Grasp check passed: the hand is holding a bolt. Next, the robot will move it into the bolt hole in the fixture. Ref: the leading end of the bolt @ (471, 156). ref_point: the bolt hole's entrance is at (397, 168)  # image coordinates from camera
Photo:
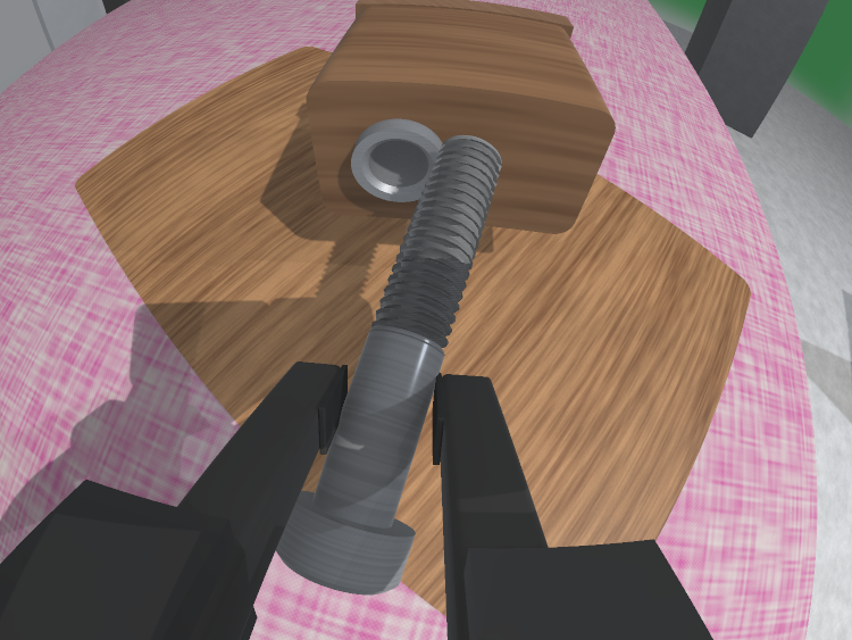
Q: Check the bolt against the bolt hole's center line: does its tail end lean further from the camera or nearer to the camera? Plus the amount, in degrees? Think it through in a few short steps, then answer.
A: If it were straight, the bolt would be seen about 36° from end-on
It's seen about 49° from end-on
Its tail end leans 49 - 36 = 13° further from the camera, so its leading end points nearer to the camera
So: further, 13°

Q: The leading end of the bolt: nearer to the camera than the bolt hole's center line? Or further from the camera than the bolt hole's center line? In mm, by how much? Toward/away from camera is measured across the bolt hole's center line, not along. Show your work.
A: Leading end at (471, 156), bolt hole at (397, 168)
Gap along the axis ≈ 5.1 mm
Pushed straight in, it lands at (471, 147)
Its miss has a component of 27.8 px nearer to the camera
Scale that way ≈ 2.41 px/mm
Offset = 27.8 / 2.41 = 11.5 mm
So: nearer, 11.5 mm
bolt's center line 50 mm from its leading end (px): (421, 299)
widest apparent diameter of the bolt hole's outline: 61 px
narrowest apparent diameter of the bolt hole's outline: 46 px
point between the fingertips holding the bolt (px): (390, 388)
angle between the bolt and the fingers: 59°
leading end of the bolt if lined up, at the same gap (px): (395, 177)
